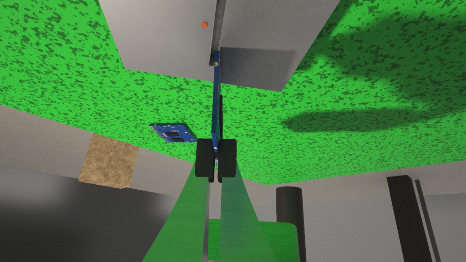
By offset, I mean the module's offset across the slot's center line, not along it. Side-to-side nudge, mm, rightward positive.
-2.6 mm
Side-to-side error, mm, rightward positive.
2.6 mm
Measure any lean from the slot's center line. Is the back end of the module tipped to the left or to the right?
right
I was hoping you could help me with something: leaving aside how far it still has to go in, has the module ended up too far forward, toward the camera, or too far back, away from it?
back
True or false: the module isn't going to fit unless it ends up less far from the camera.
True
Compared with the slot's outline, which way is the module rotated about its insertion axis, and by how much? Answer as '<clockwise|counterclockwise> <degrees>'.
counterclockwise 8
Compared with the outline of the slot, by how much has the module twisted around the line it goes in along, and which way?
Anticlockwise, 8°.
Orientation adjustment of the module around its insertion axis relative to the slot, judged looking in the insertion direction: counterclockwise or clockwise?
clockwise
